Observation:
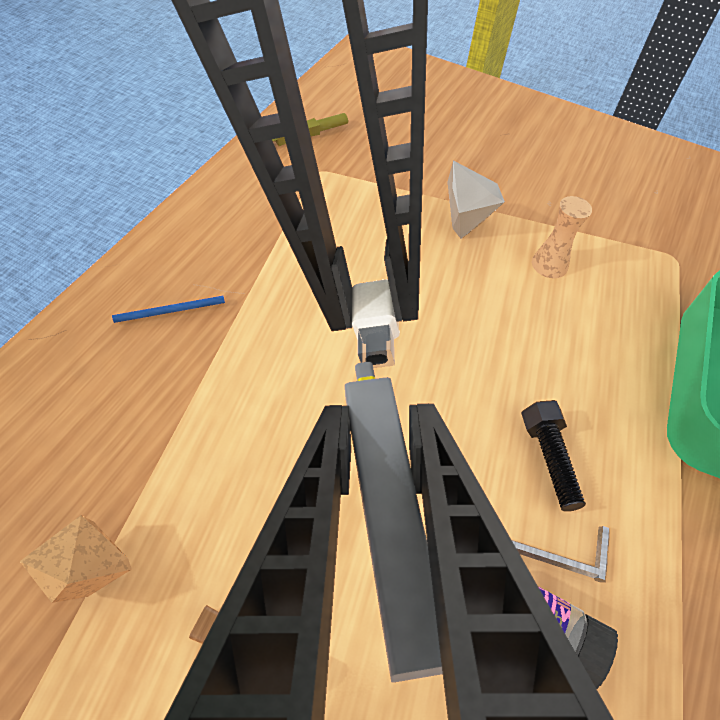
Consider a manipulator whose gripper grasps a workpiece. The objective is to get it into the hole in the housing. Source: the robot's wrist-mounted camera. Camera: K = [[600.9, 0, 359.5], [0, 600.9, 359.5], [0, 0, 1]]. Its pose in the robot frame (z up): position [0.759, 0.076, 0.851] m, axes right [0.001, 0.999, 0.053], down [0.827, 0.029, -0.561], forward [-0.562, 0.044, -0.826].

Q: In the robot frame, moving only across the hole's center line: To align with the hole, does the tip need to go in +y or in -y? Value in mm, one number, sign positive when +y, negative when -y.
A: +3.1
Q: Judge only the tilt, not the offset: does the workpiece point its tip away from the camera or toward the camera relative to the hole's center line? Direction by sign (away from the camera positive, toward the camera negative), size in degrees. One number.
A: +2
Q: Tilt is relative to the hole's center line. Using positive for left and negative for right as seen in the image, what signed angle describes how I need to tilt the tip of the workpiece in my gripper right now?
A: -9°
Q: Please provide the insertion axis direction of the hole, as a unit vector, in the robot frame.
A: [-1.00, 0.00, -0.03]
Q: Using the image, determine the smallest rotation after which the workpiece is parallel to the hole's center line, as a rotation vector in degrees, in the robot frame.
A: [0, 2, -8]
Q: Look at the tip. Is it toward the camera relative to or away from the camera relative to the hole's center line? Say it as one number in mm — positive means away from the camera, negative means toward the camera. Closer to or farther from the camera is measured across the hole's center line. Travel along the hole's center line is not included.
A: +2.0
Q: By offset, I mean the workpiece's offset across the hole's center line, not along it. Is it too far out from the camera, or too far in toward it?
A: Too far out from the camera, 2.0 mm.
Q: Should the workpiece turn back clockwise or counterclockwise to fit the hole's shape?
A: counterclockwise
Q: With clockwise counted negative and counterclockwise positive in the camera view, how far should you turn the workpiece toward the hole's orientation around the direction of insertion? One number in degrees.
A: +11°
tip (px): (363, 366)
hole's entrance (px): (376, 359)
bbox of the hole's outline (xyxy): [366, 354, 387, 364]
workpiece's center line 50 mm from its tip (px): (400, 559)
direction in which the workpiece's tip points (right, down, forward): [-0.15, -0.78, 0.61]
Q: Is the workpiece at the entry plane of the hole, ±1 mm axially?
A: yes
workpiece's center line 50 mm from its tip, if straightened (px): (364, 564)
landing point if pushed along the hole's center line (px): (363, 364)
